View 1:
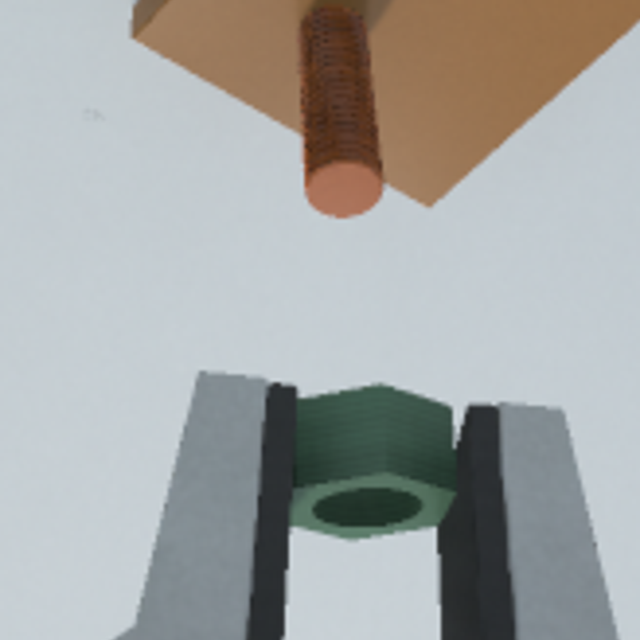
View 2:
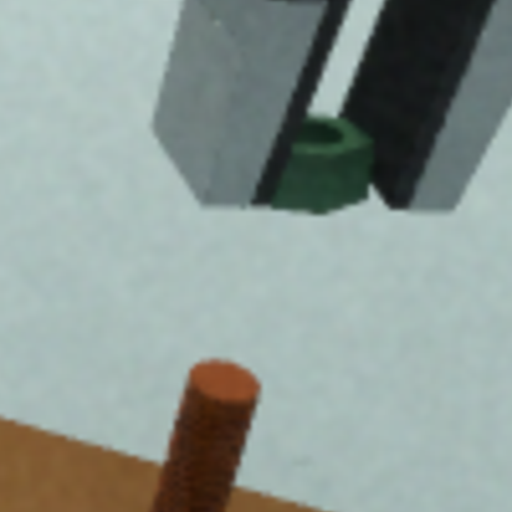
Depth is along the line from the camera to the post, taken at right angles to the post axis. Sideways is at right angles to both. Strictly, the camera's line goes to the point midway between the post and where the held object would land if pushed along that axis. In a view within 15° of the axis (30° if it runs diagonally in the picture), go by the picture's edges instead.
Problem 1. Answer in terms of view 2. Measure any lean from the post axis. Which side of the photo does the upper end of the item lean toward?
The left.
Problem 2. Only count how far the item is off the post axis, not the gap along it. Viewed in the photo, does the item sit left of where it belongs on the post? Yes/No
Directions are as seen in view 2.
No
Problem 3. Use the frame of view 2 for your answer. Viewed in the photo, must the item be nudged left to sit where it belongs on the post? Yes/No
Yes
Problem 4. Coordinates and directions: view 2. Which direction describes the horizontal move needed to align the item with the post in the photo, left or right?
Left
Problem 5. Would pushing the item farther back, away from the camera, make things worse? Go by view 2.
No
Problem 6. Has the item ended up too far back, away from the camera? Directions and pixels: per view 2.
No
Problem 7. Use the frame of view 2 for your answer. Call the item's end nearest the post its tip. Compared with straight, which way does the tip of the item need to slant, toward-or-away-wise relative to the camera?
Away from the camera
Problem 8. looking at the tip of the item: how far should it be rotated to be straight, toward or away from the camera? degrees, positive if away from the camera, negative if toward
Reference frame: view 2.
+13°
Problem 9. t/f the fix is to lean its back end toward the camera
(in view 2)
true
